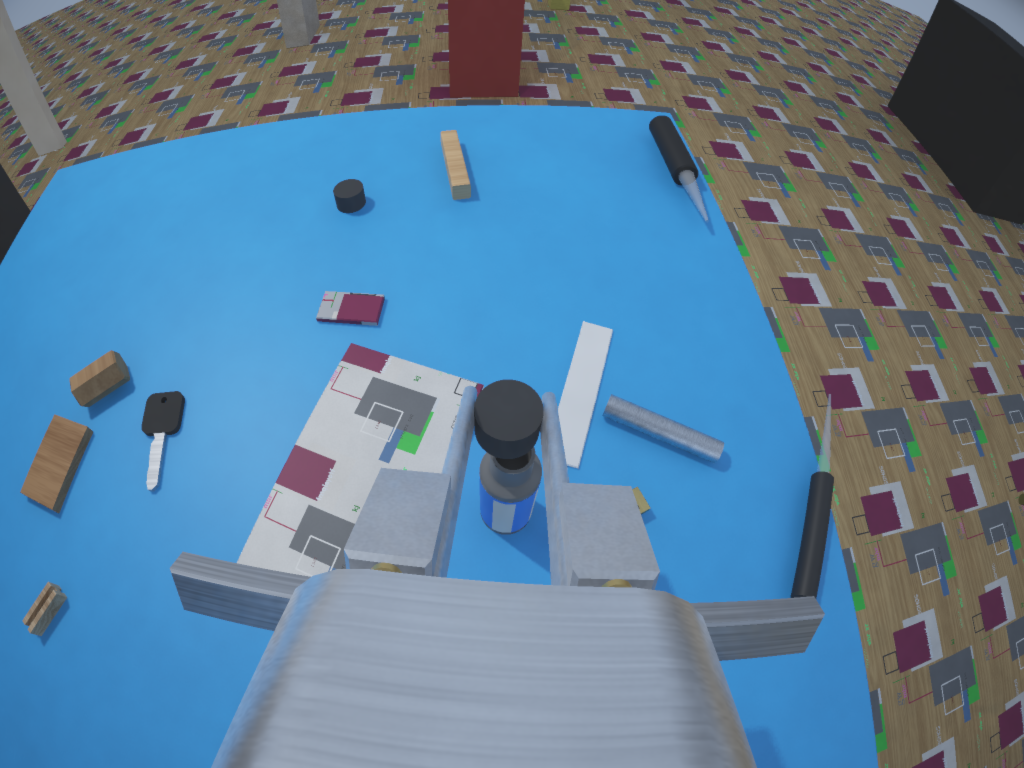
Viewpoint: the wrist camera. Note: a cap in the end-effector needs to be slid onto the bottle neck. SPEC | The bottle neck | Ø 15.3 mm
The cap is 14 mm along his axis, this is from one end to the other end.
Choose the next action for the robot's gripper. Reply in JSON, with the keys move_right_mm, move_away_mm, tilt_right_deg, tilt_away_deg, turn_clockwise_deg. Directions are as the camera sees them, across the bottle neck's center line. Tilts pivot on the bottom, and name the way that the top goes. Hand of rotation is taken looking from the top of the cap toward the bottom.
{"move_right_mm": 2.8, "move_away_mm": -0.6, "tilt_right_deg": 0, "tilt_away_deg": 0, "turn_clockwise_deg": 0}
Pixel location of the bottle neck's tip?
[513, 452]
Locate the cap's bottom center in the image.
[506, 429]
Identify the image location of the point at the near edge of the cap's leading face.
[503, 459]
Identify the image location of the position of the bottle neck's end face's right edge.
[535, 455]
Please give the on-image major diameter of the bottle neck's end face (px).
45
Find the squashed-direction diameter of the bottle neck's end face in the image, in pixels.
41
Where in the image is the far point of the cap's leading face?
[510, 401]
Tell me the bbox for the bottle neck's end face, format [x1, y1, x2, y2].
[490, 432, 535, 473]
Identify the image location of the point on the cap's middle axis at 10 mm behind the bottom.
[508, 415]
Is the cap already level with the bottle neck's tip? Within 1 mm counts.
No
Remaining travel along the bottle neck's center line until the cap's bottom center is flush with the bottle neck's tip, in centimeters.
1.65 cm
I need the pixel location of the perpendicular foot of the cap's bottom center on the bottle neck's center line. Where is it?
[515, 432]
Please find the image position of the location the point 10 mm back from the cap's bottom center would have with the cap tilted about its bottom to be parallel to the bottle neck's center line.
[508, 414]
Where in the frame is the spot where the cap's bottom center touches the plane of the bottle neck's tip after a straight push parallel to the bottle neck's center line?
[505, 450]
